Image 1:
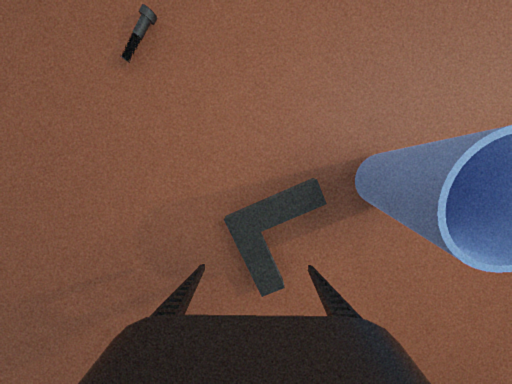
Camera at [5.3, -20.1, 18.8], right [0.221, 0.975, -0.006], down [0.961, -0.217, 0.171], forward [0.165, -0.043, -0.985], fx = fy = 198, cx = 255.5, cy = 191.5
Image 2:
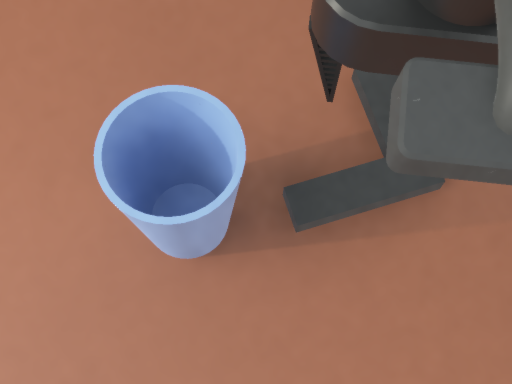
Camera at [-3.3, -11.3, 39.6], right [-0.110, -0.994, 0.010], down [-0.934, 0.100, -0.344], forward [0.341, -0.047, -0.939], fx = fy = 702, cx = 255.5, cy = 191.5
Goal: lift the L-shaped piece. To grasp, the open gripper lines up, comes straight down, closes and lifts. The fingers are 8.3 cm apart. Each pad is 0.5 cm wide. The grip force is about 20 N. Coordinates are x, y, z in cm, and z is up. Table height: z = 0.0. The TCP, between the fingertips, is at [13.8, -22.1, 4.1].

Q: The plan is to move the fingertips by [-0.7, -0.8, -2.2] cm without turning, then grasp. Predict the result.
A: The fingers miss it, and close on air.
